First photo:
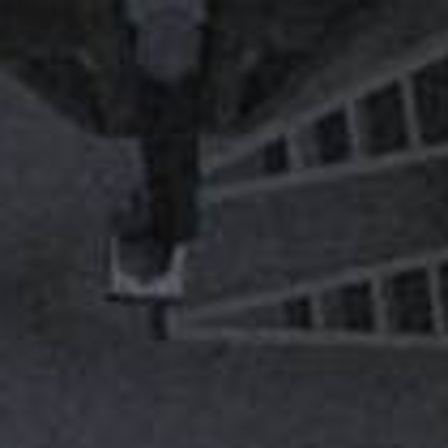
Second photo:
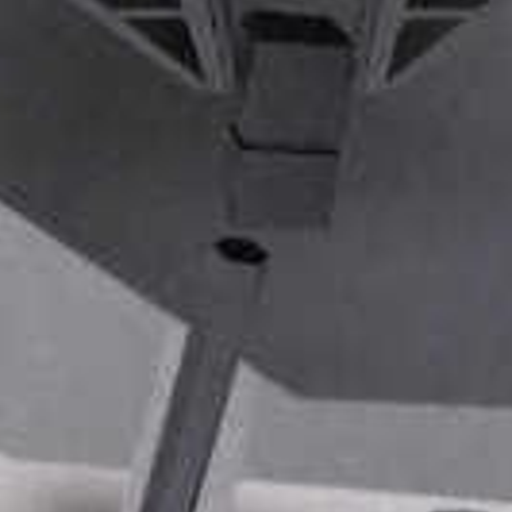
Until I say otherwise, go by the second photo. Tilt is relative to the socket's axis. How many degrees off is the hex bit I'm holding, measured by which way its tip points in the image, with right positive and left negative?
8°
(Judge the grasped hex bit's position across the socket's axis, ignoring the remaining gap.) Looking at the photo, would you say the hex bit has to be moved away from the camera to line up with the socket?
Yes
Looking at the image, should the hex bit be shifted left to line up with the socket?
No
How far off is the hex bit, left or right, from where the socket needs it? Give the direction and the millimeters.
3 mm left
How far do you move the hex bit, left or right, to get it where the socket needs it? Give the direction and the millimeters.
3 mm right
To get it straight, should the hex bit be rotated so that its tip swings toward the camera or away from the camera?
Away from the camera
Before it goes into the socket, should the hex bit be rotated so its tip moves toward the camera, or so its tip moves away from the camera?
It should be rotated so its tip moves away from the camera.
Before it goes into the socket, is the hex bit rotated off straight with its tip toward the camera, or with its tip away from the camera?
It's rotated with its tip toward the camera.
